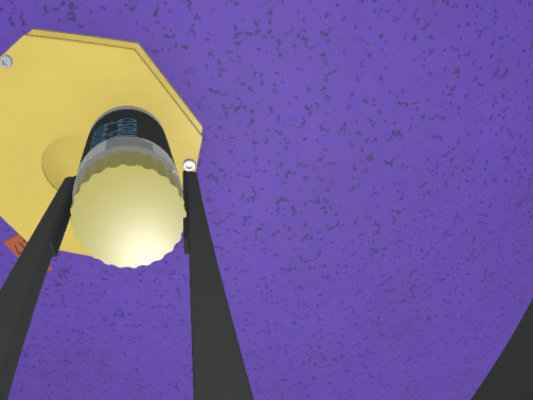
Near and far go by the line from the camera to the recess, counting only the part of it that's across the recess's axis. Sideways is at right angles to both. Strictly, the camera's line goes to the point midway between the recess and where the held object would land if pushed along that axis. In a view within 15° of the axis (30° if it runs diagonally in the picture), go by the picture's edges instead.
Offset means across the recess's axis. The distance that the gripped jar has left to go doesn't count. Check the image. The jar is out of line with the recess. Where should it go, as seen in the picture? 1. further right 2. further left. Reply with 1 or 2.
2
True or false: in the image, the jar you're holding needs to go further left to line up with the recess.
True
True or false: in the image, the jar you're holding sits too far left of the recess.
False
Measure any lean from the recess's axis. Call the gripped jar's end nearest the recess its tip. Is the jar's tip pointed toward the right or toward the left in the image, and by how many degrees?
Toward the left, 4.2°
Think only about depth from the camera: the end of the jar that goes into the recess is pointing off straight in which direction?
Away from the camera
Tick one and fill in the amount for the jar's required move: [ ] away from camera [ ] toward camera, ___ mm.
Away from camera, 28 mm
